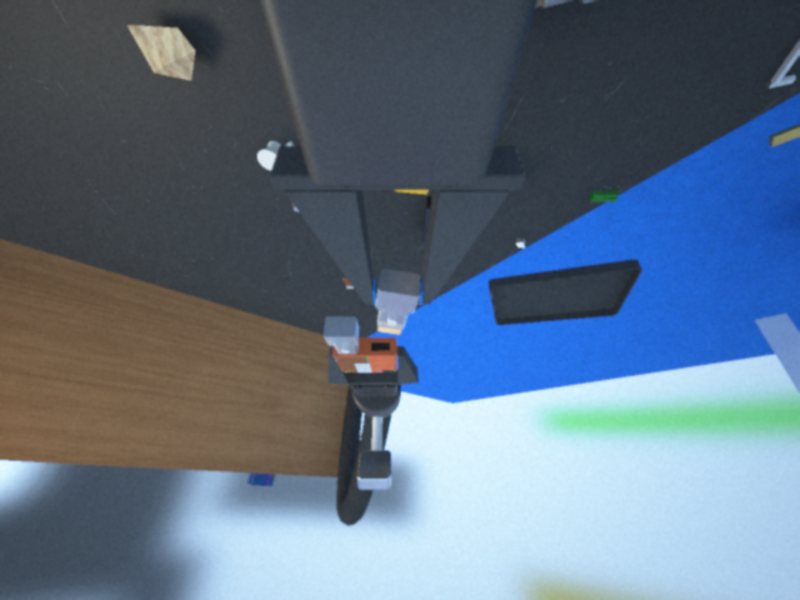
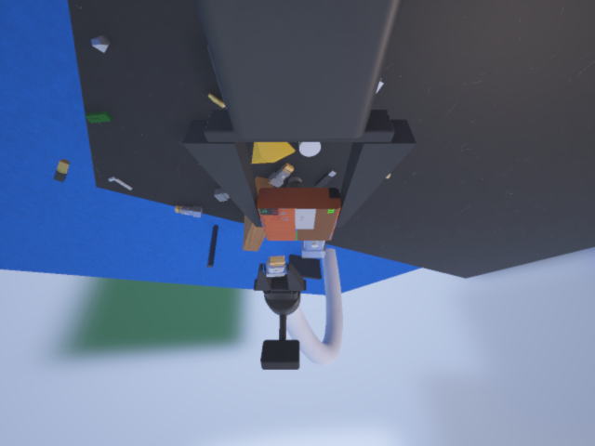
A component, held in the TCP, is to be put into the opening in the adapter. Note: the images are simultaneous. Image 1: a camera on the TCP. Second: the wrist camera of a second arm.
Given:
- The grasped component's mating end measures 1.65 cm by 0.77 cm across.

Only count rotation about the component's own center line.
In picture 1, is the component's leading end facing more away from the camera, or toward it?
away
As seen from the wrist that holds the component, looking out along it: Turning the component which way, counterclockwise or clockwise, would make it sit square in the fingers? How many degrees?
counterclockwise, 5.7 degrees
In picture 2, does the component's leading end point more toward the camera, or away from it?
toward
